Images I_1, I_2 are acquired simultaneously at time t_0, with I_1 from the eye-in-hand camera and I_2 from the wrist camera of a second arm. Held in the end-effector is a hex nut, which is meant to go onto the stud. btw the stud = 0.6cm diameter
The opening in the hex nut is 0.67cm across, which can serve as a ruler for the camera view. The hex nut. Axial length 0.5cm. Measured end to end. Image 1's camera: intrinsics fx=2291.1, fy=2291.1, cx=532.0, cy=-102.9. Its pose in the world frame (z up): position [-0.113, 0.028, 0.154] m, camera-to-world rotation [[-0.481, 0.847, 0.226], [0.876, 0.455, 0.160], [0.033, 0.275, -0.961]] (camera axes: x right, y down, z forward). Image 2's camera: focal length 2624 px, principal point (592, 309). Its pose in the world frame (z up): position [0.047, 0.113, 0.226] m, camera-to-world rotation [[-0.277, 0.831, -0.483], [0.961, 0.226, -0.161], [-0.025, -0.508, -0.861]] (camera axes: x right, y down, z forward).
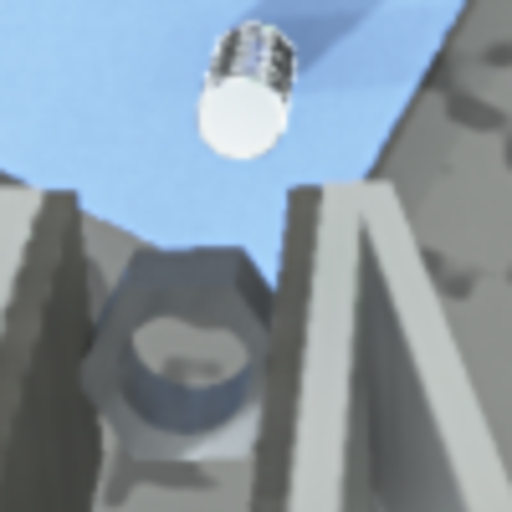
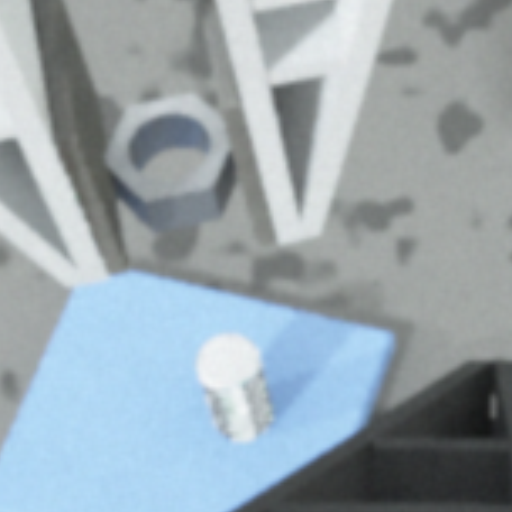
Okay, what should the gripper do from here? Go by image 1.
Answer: It's lined up and straight, so guide it straight on.
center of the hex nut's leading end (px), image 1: (195, 328)
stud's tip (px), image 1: (240, 119)
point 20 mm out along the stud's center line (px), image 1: (208, 249)
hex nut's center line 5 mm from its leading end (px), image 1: (184, 373)
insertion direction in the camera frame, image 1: [-0.03, -0.27, 0.96]
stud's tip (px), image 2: (227, 359)
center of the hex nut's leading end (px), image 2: (179, 181)
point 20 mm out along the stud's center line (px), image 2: (194, 246)
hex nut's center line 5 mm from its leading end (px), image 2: (169, 147)
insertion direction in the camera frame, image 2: [0.02, 0.51, 0.86]
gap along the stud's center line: 30 mm
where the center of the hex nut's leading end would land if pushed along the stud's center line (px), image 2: (230, 358)
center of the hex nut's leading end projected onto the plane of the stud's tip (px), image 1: (245, 118)

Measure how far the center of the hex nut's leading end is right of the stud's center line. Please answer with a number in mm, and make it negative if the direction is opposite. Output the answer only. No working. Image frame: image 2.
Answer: 0

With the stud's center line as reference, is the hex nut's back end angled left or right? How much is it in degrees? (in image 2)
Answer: 0°
